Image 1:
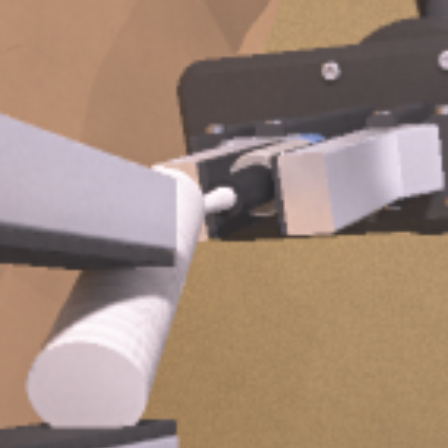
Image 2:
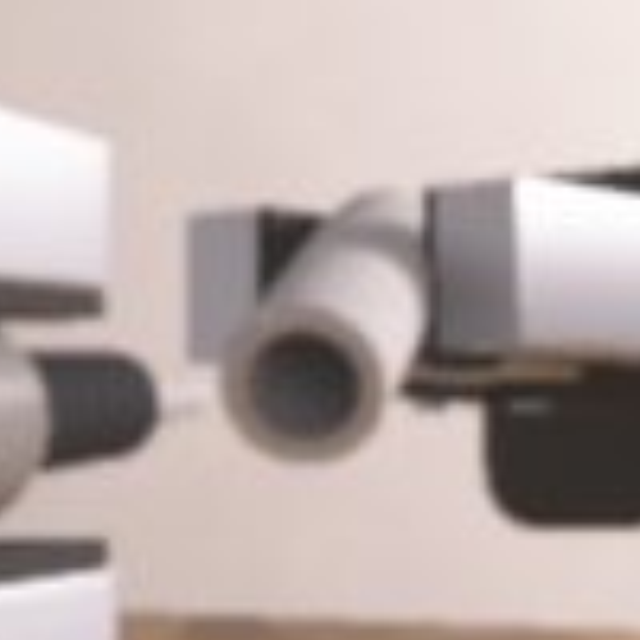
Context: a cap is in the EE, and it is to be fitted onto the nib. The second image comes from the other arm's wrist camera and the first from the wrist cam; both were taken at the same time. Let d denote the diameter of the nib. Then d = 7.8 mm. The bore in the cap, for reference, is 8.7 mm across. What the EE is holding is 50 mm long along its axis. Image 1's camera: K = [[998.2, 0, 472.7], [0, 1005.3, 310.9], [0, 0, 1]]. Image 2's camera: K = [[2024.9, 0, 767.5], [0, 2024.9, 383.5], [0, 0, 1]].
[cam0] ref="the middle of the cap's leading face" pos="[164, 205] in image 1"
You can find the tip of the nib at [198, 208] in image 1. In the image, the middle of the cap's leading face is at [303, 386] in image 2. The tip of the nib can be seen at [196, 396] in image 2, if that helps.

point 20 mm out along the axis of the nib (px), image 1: [140, 231]
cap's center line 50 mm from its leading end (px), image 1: [88, 389]
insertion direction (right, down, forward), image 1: [0.16, -0.26, 0.95]
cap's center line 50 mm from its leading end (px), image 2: [385, 252]
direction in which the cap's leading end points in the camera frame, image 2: [0.06, 0.26, -0.96]
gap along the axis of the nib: 1.17 cm
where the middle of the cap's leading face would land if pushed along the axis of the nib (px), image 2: [227, 393]
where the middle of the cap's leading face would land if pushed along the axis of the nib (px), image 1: [196, 193]
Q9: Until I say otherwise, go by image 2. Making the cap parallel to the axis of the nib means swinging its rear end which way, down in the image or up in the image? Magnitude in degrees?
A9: down, 14°
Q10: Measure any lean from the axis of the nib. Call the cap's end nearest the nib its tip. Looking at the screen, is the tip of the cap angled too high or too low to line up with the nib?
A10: Too low
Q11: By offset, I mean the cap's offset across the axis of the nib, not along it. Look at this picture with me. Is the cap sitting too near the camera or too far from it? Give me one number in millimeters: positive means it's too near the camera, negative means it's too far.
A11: +2.4 mm
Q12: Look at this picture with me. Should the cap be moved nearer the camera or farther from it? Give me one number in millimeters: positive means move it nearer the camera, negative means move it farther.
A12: -2.4 mm
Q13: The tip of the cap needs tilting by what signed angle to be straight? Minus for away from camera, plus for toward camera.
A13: -15°
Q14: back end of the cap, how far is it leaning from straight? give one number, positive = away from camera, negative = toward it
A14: +15°
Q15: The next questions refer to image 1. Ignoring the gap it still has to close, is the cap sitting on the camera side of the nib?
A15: Yes
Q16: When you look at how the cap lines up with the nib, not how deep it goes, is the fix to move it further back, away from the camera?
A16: Yes
